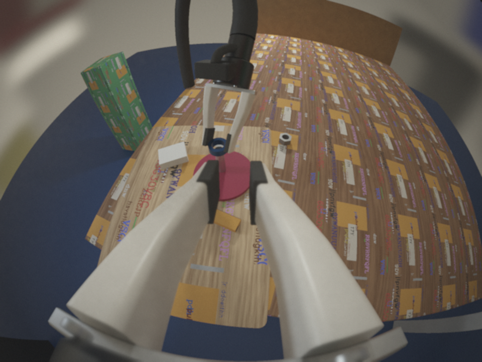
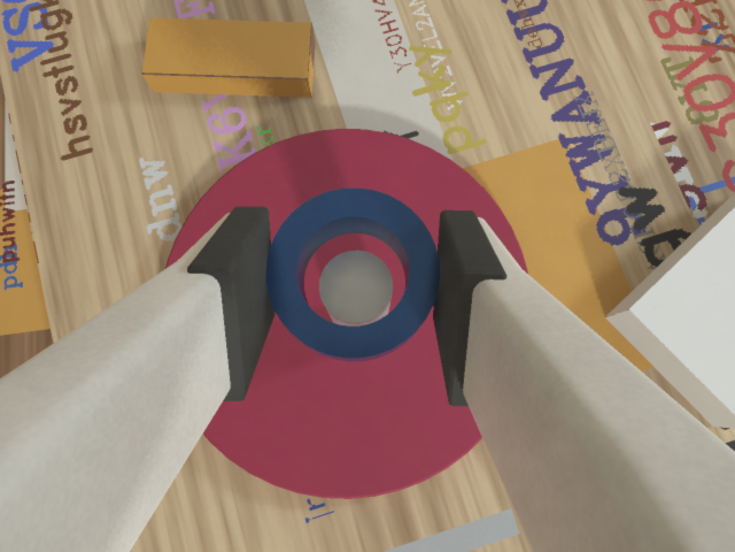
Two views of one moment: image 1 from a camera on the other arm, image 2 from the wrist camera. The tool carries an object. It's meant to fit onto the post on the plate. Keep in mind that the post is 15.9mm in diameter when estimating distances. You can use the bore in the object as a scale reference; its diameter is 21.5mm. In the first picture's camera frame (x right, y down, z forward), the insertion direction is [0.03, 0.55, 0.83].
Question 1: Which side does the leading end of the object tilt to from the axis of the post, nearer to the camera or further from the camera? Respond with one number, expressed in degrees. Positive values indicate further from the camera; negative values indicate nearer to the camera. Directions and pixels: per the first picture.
0

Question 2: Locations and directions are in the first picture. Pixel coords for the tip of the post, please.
(218, 149)

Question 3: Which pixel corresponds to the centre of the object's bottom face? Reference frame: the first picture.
(218, 149)

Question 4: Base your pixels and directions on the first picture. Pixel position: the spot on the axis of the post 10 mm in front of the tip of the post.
(218, 145)

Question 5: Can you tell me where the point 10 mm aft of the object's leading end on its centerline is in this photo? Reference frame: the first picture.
(218, 145)

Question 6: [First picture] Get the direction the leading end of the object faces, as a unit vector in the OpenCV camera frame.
[0.03, 0.55, 0.83]

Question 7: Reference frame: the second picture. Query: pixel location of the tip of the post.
(356, 286)

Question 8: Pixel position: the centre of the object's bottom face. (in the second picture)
(354, 282)

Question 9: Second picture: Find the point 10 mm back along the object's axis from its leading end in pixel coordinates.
(353, 272)

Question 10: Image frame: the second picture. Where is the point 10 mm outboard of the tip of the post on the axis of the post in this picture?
(354, 276)

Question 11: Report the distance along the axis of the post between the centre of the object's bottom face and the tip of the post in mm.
1.9 mm

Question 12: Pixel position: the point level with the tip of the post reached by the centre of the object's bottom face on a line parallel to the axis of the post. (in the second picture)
(354, 283)

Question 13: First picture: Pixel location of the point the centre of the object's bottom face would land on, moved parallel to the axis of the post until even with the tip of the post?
(218, 150)
